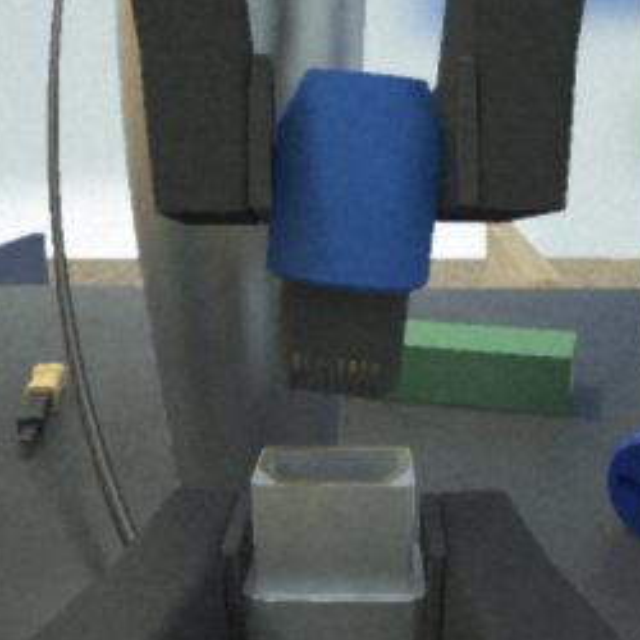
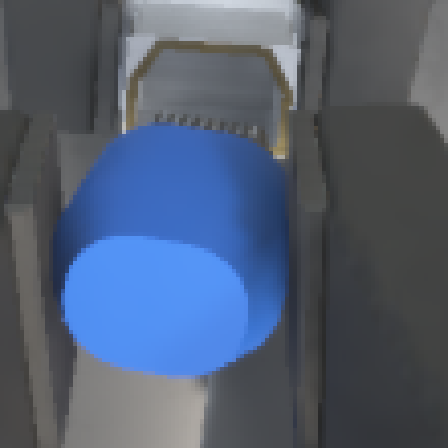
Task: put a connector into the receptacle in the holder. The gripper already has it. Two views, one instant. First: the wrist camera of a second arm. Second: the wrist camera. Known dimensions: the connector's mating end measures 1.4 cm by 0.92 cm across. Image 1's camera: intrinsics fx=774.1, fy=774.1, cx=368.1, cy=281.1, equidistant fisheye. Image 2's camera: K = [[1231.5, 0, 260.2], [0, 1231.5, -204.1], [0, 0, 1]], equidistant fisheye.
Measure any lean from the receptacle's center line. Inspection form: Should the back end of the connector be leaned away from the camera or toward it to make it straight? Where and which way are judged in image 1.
The back end should be leaned 5° away from the camera.

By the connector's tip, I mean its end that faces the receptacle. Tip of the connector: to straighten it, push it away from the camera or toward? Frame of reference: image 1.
Toward

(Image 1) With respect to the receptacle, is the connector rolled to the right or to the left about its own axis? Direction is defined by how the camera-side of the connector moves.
left

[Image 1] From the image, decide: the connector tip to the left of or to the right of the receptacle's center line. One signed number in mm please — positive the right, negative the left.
0.3

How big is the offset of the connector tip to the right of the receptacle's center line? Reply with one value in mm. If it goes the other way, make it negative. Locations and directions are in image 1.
0.3

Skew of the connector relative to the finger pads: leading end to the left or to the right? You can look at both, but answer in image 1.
left

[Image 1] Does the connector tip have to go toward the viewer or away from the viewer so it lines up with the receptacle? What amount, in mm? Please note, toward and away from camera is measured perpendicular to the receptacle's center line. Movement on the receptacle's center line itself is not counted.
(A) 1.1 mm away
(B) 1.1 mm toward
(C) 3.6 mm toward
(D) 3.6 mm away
C

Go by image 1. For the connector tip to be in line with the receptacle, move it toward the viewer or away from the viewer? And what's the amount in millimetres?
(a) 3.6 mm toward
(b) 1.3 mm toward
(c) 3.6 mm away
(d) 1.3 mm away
a

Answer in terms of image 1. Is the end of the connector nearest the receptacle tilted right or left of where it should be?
left

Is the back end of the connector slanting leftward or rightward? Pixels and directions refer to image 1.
It slants rightward.

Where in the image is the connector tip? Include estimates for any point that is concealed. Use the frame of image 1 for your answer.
[336, 380]

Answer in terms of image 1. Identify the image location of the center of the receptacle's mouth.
[334, 465]

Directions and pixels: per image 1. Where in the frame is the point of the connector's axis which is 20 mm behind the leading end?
[354, 204]

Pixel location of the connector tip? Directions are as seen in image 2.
[204, 163]

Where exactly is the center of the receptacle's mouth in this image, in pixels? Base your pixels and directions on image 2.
[209, 98]

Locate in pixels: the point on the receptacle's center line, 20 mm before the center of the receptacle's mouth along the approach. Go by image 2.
[209, 174]

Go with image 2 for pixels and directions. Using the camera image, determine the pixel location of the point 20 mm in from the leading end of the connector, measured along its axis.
[179, 238]

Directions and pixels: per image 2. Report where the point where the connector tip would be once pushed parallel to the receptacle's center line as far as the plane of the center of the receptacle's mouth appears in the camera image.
[205, 131]

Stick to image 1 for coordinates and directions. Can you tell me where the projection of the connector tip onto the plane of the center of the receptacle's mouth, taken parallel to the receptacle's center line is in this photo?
[337, 454]

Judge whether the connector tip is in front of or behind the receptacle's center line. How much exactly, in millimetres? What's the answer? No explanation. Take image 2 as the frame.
3.6 mm behind

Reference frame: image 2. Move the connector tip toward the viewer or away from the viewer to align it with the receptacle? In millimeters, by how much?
3.6 mm toward
